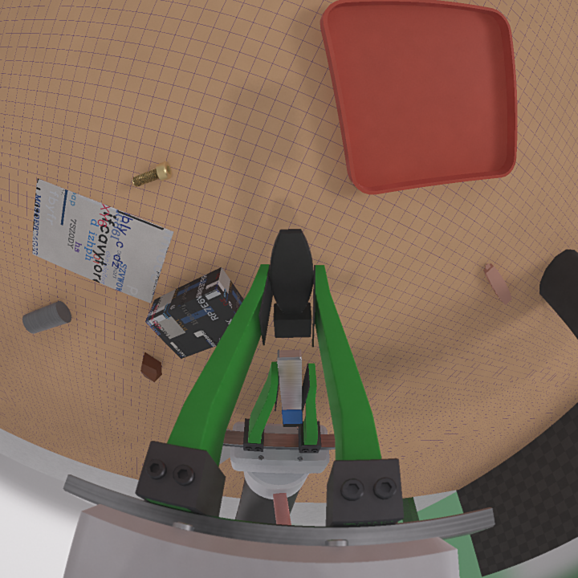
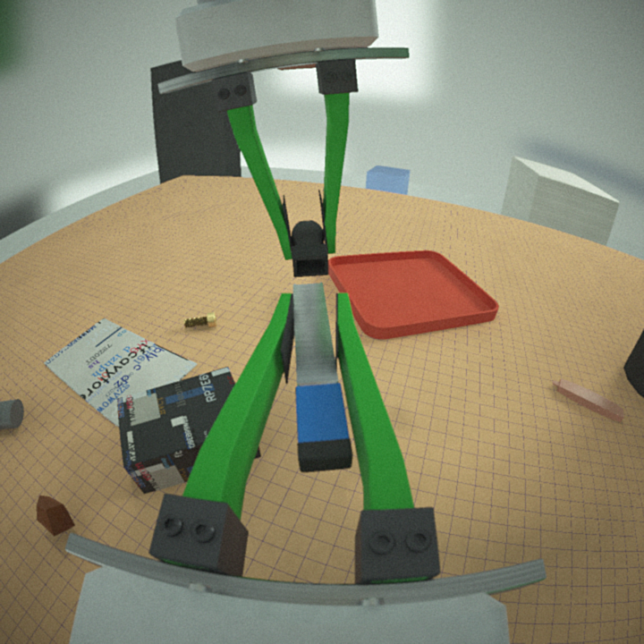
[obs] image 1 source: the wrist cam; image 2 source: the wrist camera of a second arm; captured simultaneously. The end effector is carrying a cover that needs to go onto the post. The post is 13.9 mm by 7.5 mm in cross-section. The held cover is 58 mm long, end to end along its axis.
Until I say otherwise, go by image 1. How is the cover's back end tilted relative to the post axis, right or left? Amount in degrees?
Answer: 1° right

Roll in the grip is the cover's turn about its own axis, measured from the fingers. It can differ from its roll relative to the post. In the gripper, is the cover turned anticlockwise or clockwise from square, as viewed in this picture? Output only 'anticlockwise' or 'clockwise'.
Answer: anticlockwise

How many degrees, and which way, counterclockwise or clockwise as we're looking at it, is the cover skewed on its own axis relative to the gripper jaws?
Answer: 5 degrees counterclockwise
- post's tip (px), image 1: (289, 353)
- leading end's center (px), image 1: (292, 329)
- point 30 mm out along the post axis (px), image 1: (287, 316)
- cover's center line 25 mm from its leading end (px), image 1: (292, 292)
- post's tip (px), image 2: (308, 289)
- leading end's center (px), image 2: (310, 266)
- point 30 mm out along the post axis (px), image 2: (305, 258)
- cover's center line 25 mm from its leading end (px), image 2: (308, 245)
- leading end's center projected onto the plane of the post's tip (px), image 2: (313, 288)
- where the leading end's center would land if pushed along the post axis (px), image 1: (293, 353)

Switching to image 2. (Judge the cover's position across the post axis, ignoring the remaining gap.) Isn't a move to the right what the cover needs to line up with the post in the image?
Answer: No

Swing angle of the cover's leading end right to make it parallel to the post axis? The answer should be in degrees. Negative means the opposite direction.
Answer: 1
